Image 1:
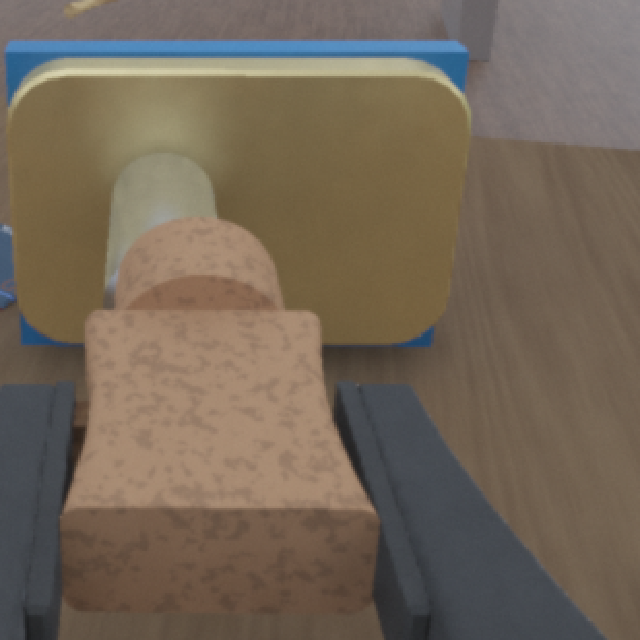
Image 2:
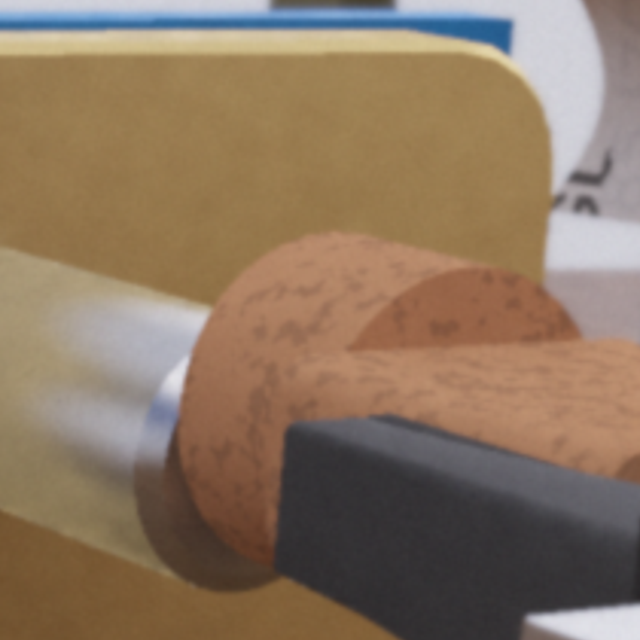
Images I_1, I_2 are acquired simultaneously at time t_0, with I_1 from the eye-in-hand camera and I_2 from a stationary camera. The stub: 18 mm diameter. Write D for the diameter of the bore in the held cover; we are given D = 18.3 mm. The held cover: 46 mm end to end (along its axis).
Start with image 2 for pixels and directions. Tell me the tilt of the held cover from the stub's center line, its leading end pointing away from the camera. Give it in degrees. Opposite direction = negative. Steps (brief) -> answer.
If it were straight, the held cover would be seen about 38° from end-on
It's seen about 38° from end-on
Its tail end leans 38 - 38 = 0°
So: 0

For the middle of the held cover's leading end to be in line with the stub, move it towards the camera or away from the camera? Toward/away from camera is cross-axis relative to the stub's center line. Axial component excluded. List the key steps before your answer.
Image 2: leading end at (317, 401), stub at (259, 464)
Image 1: leading end at (196, 287), stub at (166, 311)
Let g be the gap along the axis, d the offset away from image 2's camera, and s the offset downward in image 2
s ≈ -5.1 mm
In image 2 it looks 2.2 mm out along the axis: 0.62 g + 0.79 d + 0.01 s = 2.2
In image 1 it looks 4.3 mm across the axis (right is positive): 0.94 d - 0.33 s = 4.3
Solving: g = 0.1 mm, d = 2.8 mm
So: towards

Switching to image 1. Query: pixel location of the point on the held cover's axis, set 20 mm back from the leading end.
(203, 379)

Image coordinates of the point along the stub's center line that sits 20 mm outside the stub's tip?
(169, 406)

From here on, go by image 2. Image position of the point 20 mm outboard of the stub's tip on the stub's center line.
(449, 529)

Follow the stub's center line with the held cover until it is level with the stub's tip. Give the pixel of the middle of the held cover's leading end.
(315, 400)

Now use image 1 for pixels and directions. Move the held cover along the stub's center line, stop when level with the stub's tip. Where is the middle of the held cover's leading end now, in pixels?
(196, 286)
